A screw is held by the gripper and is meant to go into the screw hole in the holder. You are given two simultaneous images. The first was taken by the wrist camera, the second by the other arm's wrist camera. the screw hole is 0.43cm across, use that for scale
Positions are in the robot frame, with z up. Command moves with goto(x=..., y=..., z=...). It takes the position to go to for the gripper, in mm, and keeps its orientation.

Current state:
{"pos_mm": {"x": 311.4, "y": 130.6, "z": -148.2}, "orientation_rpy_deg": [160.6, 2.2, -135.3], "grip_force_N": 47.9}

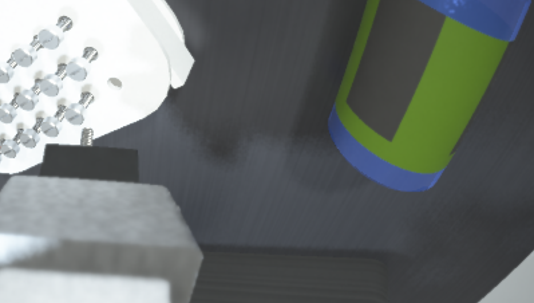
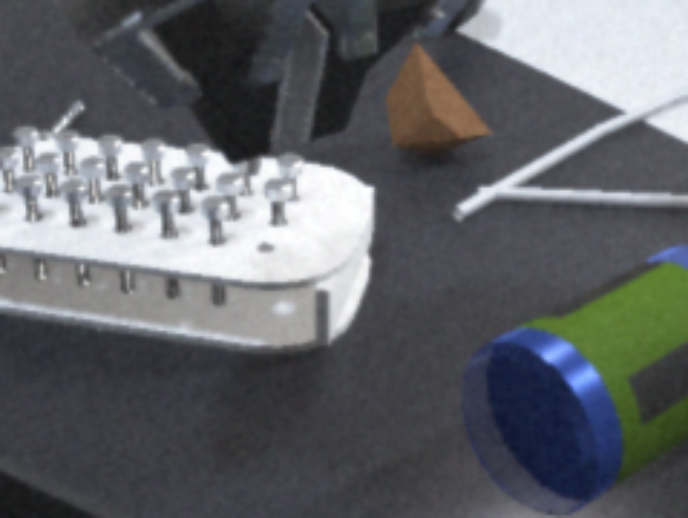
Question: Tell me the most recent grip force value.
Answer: 47.9 N

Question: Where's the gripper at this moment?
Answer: {"x": 311.4, "y": 130.6, "z": -148.2}

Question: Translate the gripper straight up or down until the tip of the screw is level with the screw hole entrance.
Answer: goto(x=311.4, y=130.6, z=-166.2)
